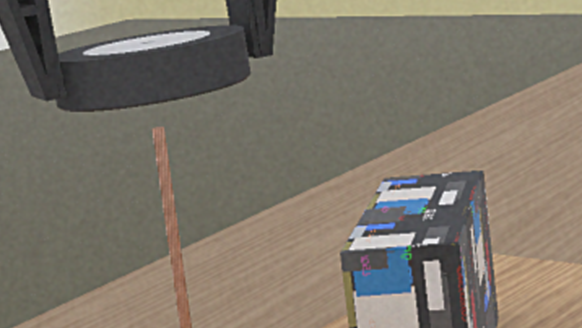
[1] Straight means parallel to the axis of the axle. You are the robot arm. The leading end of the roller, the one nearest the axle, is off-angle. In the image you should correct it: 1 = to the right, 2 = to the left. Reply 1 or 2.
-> 2
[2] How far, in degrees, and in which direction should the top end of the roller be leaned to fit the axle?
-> 1.9° to the right
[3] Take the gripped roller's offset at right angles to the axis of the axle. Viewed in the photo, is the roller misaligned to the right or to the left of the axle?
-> Right
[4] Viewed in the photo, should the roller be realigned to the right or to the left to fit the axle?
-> Left
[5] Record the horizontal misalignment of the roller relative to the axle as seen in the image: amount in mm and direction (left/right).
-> 0.8 mm right
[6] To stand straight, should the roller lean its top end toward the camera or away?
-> toward
